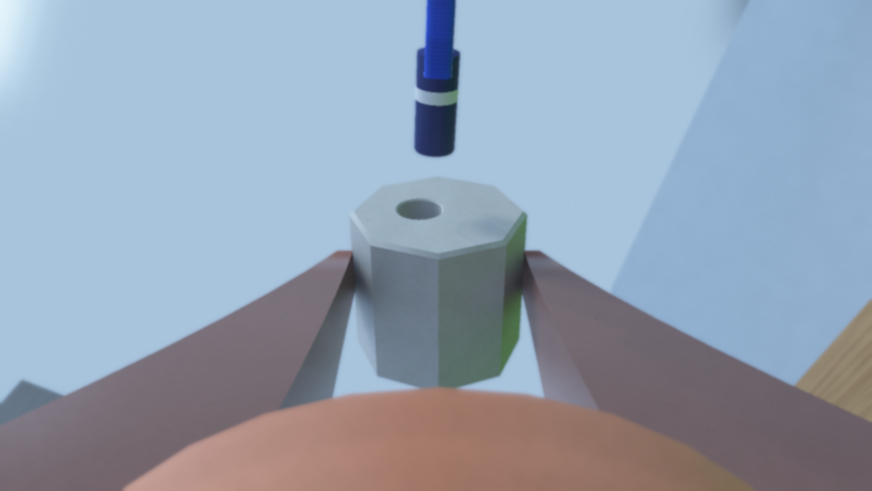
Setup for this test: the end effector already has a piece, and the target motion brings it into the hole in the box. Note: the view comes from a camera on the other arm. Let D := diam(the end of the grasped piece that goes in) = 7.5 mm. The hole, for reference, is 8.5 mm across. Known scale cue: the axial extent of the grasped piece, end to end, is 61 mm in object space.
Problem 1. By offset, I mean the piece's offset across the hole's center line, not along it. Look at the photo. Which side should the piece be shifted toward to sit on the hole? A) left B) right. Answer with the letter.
A

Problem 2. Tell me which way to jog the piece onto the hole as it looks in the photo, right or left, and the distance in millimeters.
Left, 2.8 millimeters

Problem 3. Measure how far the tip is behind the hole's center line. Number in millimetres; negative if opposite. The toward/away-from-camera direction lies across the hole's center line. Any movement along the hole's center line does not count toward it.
+1.9

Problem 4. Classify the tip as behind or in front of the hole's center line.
Behind

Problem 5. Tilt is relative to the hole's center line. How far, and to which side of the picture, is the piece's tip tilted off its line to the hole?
2.7° to the left

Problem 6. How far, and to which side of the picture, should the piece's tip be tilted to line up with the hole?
2.7° to the right

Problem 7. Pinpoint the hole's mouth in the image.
(419, 208)

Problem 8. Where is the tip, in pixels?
(434, 149)

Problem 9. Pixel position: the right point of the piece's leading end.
(454, 150)

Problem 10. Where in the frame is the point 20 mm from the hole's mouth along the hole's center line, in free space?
(418, 106)

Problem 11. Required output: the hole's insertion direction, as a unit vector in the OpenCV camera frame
[0.00, 0.87, 0.49]

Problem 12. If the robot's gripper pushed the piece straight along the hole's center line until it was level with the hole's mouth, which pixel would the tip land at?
(434, 204)

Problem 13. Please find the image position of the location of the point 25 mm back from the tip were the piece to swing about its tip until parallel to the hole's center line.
(433, 10)

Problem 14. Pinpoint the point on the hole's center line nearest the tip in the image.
(418, 153)
